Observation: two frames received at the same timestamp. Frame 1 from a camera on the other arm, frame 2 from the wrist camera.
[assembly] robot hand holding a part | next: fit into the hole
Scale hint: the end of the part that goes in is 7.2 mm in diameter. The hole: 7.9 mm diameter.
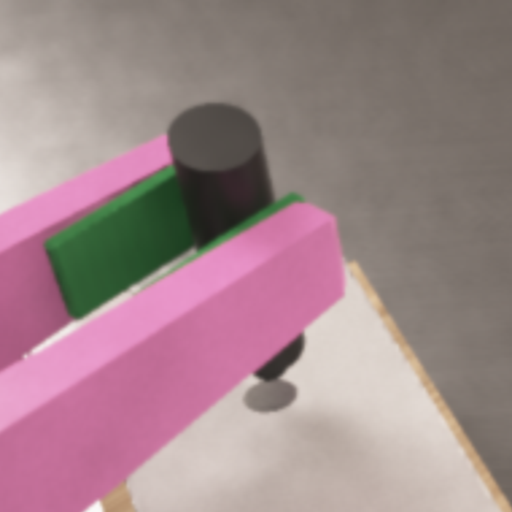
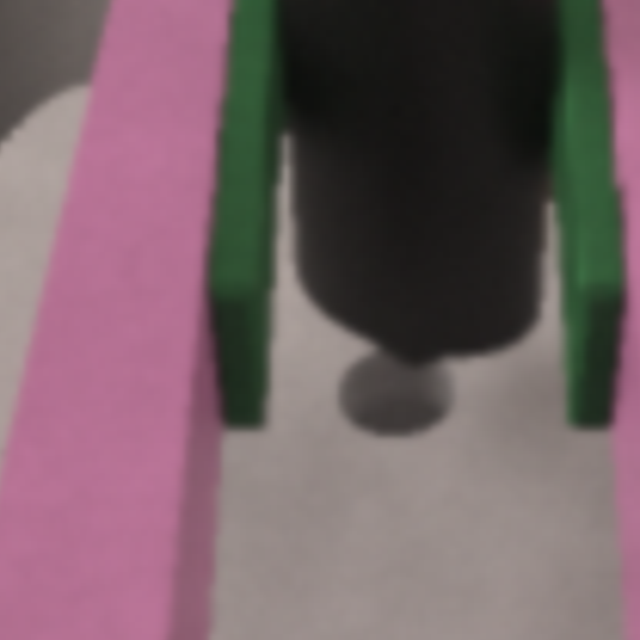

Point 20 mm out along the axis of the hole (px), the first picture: (244, 275)

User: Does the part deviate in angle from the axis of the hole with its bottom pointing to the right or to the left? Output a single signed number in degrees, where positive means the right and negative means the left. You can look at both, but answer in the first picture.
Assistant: 1
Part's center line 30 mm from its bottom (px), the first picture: (226, 187)
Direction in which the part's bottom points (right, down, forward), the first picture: [0.08, 0.71, 0.70]
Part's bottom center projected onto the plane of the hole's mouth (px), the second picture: (421, 392)

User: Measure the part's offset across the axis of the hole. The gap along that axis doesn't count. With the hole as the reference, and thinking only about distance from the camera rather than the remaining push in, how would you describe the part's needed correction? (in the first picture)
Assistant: Further from the camera
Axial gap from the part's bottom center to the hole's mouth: 5.2 mm
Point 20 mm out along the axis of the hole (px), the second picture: (376, 169)
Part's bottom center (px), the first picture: (270, 370)
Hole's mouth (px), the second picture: (397, 391)
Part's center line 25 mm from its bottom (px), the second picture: (417, 56)
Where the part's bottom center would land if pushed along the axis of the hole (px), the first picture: (276, 400)
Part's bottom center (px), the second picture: (417, 338)

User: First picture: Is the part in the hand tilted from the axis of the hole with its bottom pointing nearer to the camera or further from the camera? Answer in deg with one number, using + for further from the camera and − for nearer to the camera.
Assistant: 5

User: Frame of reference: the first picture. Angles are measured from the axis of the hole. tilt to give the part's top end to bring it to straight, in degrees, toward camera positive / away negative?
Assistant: -5°
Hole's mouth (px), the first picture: (270, 395)
